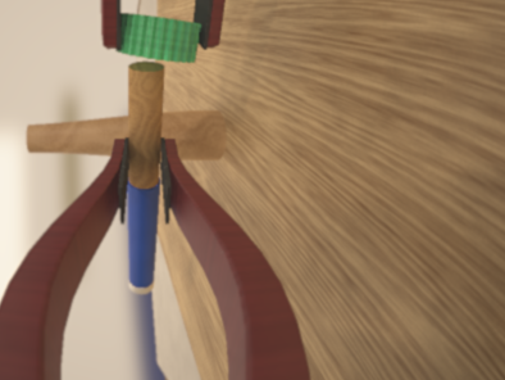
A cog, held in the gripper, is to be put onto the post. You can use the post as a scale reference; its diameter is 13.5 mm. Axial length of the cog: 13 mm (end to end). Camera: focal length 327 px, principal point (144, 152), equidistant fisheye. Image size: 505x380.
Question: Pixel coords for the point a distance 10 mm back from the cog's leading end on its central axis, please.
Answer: (159, 27)

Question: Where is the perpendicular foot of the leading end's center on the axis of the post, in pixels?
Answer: (146, 51)

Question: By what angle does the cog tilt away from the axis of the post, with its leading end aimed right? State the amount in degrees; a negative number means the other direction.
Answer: -6

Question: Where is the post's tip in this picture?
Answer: (146, 66)

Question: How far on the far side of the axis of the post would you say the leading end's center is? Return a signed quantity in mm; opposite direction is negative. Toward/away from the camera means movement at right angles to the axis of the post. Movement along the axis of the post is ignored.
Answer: -5

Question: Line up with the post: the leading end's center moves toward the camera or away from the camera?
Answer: away

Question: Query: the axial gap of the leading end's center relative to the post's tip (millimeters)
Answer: 6 mm

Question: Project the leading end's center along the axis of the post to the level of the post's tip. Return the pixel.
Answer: (154, 70)

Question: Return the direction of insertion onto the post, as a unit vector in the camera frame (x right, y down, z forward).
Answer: [-0.02, 0.84, 0.54]

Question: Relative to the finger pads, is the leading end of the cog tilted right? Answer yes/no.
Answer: no

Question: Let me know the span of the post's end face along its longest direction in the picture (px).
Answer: 36 px

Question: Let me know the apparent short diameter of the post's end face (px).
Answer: 11 px

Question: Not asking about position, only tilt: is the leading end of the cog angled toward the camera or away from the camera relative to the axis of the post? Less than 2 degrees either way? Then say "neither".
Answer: toward

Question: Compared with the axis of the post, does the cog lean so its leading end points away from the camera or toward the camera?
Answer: toward

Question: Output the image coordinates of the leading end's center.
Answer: (155, 55)

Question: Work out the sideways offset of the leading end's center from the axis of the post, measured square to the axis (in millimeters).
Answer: 5 mm
